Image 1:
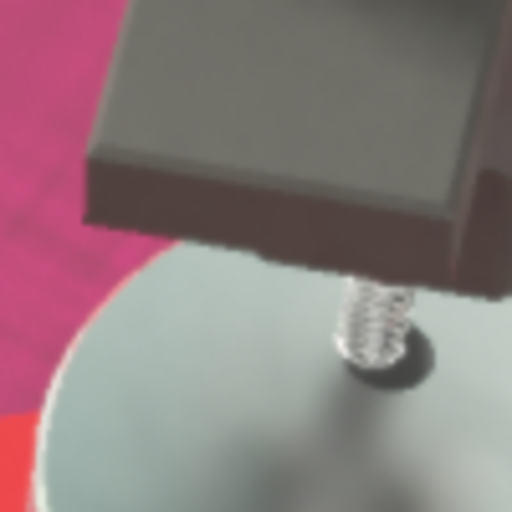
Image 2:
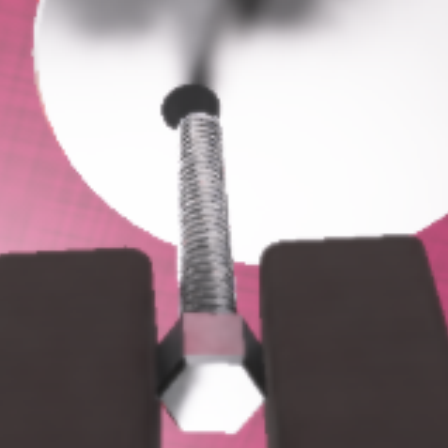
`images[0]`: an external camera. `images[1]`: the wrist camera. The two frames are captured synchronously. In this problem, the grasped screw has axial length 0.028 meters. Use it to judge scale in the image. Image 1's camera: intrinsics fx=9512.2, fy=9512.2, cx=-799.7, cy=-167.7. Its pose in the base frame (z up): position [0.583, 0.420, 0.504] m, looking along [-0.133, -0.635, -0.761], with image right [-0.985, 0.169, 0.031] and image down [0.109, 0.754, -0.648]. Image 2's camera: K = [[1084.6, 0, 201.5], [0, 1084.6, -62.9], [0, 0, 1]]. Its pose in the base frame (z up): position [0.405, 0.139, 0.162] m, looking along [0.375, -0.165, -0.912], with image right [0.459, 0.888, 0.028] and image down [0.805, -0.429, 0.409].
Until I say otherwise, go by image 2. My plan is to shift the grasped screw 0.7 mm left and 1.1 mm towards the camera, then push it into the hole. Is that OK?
Yes. It's already straight, so go ahead.
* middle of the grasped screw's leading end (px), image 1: (370,341)
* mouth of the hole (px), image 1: (388,354)
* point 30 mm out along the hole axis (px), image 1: (459,13)
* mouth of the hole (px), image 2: (191,110)
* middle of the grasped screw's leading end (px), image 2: (199,131)
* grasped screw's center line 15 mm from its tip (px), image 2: (205,250)
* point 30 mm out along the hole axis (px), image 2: (200,386)
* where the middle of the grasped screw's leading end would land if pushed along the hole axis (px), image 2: (199,120)
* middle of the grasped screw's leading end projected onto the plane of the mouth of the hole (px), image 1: (367,358)
